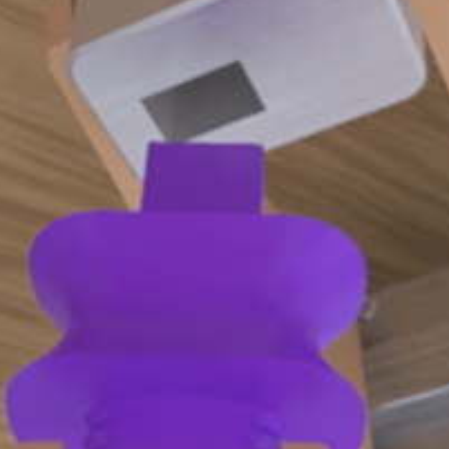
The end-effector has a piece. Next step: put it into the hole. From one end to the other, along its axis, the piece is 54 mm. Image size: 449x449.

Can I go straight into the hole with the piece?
Not yet. Turn the piece 25° anticlockwise, as seen from its back end. Move the piece 0.7 mm to the left and 1.5 mm further from the camera. Then guide it straight in.
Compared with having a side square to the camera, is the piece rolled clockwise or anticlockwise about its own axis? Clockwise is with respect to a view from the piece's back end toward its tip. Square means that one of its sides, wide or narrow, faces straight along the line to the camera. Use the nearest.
Anticlockwise
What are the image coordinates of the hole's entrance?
(203, 104)
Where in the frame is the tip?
(206, 167)
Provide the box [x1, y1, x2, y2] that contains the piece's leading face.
[151, 141, 261, 192]
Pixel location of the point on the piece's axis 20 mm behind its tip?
(194, 322)
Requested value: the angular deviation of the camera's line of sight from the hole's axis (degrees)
38
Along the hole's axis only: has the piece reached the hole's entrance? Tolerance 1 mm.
No
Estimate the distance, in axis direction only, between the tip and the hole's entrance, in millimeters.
11.1
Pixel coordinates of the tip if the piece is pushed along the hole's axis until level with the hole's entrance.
(211, 93)
